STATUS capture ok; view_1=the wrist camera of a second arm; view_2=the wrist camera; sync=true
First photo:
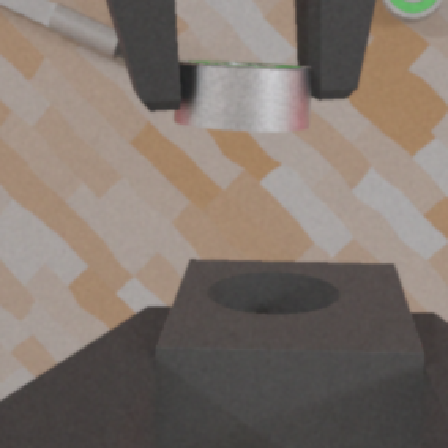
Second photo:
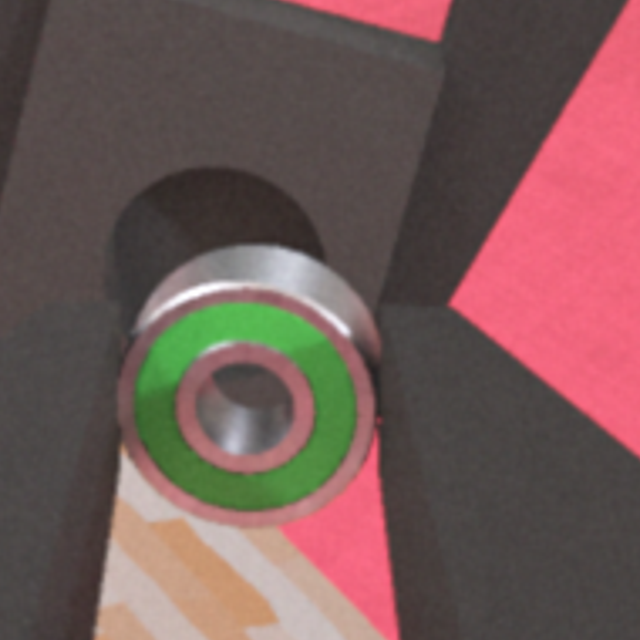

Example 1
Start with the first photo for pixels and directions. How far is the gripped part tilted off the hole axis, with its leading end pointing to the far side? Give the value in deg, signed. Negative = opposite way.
-3
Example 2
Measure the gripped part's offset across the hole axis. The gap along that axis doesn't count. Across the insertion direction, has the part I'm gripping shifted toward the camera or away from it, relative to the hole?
It has shifted toward the camera.
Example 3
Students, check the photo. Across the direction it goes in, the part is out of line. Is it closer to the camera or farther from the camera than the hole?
Closer
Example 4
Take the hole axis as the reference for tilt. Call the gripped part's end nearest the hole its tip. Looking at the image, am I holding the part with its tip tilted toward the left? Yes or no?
Yes
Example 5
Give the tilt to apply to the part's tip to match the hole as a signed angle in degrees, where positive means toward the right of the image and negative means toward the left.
+2°
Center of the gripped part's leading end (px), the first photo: [241, 124]
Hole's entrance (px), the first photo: [273, 292]
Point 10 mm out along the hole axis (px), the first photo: [274, 233]
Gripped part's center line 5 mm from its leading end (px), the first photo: [243, 91]
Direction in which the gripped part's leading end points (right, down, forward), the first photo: [-0.05, 0.98, 0.21]
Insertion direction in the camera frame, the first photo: [-0.03, 0.96, 0.26]
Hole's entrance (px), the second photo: [214, 275]
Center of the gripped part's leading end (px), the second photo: [256, 365]
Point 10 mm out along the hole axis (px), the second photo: [205, 307]
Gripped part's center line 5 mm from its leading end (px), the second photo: [250, 388]
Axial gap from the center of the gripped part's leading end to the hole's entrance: 27.9 mm
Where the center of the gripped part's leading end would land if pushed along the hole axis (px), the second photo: [274, 270]
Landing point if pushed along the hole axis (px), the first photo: [240, 295]
